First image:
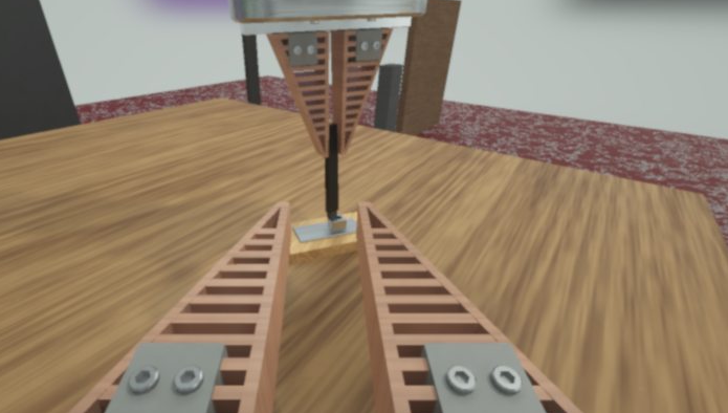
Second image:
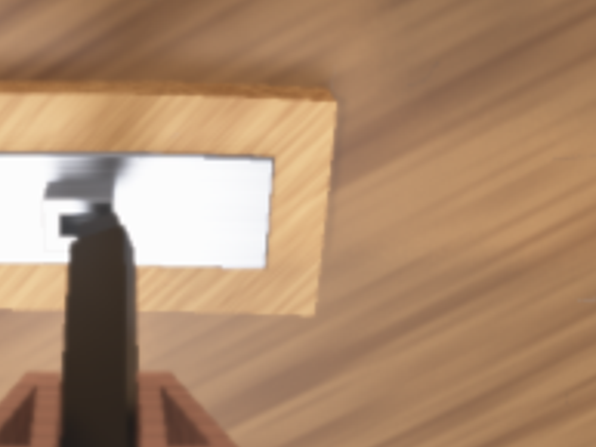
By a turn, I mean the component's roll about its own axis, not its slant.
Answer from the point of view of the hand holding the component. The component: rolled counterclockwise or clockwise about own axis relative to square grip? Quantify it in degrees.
counterclockwise, 21 degrees

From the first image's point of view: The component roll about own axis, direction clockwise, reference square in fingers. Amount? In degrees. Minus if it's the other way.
-21
